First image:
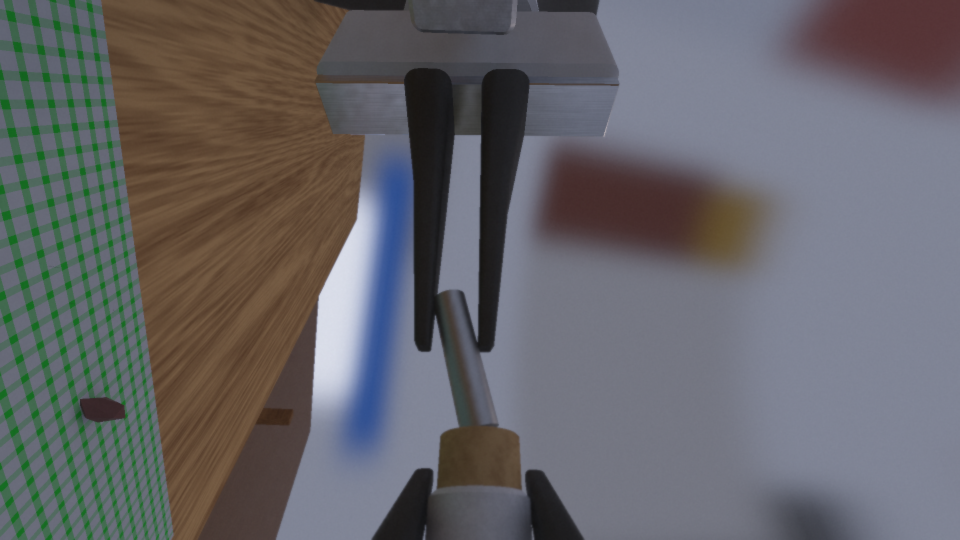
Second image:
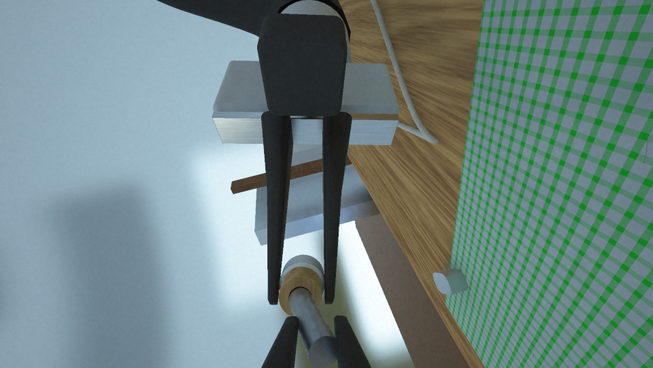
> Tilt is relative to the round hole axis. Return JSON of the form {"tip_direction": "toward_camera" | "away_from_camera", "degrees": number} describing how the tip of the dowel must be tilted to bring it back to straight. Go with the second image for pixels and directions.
{"tip_direction": "toward_camera", "degrees": 4.7}
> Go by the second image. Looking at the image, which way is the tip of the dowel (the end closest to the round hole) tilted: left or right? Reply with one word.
left
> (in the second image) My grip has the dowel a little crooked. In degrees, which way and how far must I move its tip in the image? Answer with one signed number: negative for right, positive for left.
-14.2°
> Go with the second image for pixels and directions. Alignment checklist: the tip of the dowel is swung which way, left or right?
left
